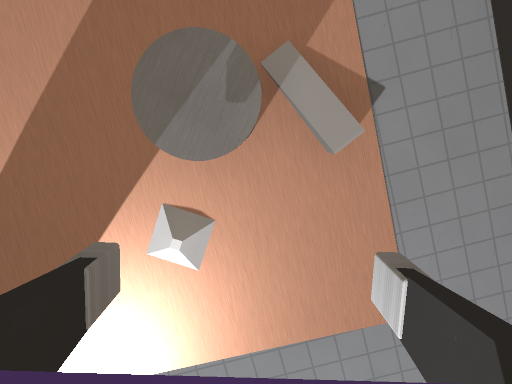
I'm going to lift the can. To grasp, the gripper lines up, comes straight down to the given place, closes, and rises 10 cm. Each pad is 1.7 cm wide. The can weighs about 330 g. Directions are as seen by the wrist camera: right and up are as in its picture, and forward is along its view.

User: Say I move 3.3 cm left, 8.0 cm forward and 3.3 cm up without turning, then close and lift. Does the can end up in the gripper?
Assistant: No.
